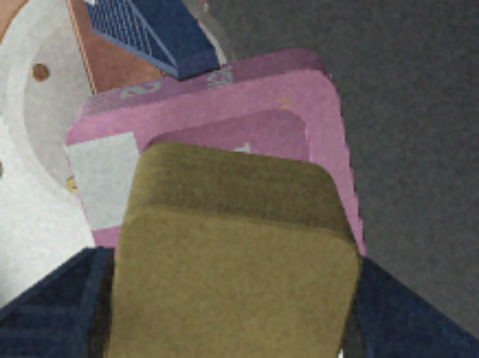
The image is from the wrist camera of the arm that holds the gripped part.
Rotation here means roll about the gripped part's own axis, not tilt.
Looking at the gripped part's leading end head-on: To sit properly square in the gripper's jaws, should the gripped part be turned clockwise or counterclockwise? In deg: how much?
Clockwise, 7°
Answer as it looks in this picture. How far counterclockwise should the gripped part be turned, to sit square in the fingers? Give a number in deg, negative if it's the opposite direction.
7
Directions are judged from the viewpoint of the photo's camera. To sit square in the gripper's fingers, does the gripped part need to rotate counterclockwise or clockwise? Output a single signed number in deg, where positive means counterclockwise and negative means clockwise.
7
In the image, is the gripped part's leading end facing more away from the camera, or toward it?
Away
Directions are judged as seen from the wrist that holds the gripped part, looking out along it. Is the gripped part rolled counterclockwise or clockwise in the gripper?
Clockwise
